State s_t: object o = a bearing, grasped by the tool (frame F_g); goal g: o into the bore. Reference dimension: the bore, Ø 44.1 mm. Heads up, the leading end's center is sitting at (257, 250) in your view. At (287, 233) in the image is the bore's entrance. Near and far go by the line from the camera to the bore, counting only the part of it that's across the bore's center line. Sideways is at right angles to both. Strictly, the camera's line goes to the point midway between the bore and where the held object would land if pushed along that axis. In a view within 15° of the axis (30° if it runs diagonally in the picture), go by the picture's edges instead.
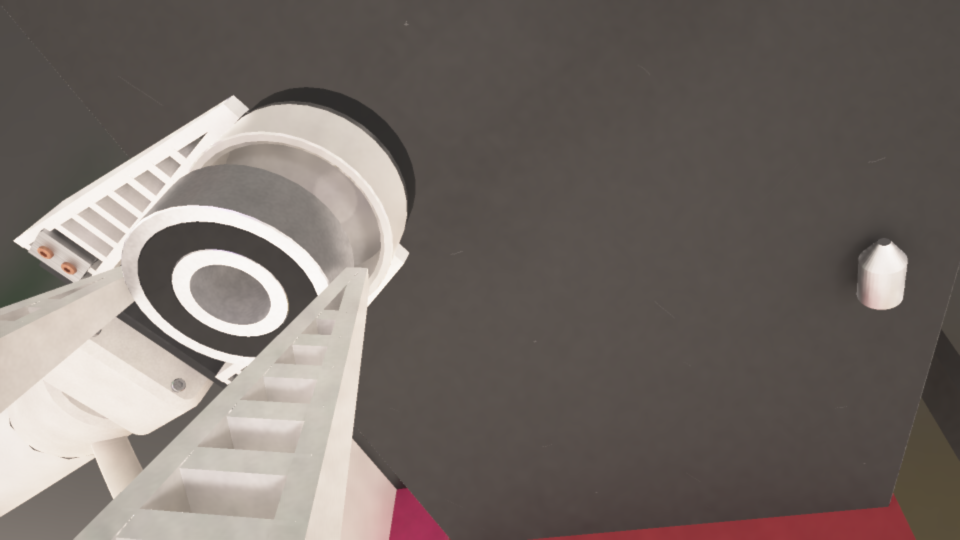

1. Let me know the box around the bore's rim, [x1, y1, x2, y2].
[195, 146, 379, 305]
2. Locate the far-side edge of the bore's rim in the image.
(248, 287)
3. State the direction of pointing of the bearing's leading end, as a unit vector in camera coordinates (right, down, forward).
[0.07, -0.63, 0.77]
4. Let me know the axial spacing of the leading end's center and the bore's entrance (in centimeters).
0.9 cm
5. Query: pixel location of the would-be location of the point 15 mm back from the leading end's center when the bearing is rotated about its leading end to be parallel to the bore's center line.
(228, 291)
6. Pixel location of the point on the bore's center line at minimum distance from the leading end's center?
(273, 253)
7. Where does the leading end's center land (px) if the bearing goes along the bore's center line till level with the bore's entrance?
(273, 229)
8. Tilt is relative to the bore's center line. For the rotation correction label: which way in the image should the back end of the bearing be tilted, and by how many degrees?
Left, 3°
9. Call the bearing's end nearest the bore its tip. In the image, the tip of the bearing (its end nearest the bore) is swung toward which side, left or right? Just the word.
left
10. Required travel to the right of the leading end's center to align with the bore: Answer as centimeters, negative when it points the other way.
0.3
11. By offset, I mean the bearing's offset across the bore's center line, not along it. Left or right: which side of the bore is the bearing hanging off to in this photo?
left
